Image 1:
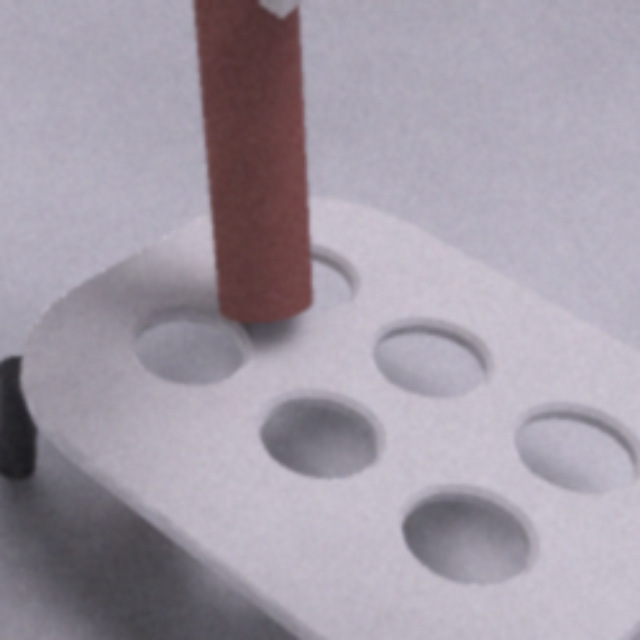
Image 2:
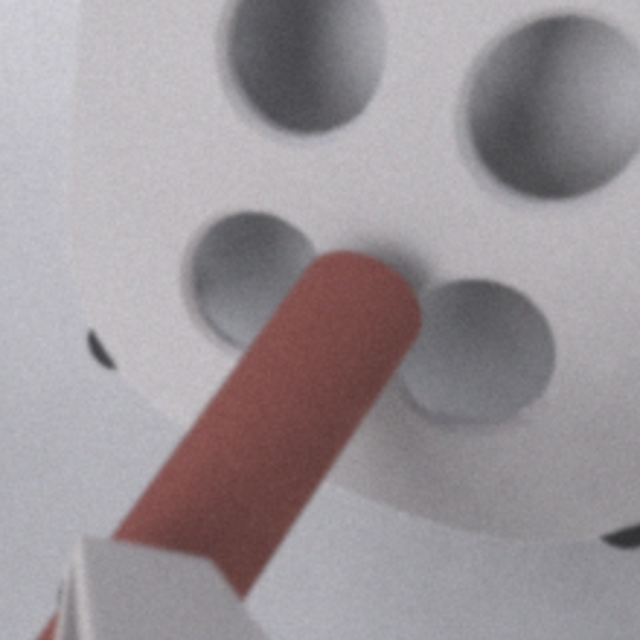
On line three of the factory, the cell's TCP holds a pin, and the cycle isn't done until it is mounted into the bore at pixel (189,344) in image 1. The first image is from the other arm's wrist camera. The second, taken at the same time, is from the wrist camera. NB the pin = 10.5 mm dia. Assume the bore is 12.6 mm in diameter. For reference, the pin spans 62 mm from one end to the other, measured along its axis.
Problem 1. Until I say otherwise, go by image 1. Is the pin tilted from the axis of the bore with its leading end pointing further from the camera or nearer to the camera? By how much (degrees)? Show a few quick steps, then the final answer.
If it were straight, the pin would be seen about 53° from end-on
It's seen about 70° from end-on
Its rear end leans 70 - 53 = 17° further from the camera, so its leading end points nearer to the camera
So: 17° nearer
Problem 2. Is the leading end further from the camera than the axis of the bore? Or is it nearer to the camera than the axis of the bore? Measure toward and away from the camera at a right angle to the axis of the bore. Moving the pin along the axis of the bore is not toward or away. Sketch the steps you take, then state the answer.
Image 1: leading end at (265, 305), bore at (189, 344)
Image 2: leading end at (361, 304), bore at (471, 358)
Let g be the gap along the axis, d the offset away from image 1's camera, and s the offset to the right in image 1
s ≈ 7.6 mm
In image 1 it looks 5.3 mm out along the axis: 0.78 g + 0.63 d - 0.02 s = 5.3
In image 2 it looks -9.7 mm across the axis (right is positive): -0.67 d - 0.74 s = -9.7
Solving: g = 2.1 mm, d = 6.1 mm
So: Further
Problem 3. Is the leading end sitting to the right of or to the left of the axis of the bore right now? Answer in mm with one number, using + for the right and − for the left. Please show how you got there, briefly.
Leading end at (265, 305), bore at (189, 344)
Gap along the axis ≈ 2.1 mm
Pushed straight in, it lands at (262, 320)
Its miss has a component of 67.5 px to the right
Scale that way ≈ 8.91 px/mm
Offset = 67.5 / 8.91 = 7.6 mm
So: +7.6
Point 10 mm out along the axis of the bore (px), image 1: (201, 270)
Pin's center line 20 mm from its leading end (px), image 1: (253, 124)
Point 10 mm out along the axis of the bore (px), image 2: (438, 413)
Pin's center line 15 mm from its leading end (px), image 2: (269, 435)
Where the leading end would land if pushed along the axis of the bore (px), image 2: (369, 294)
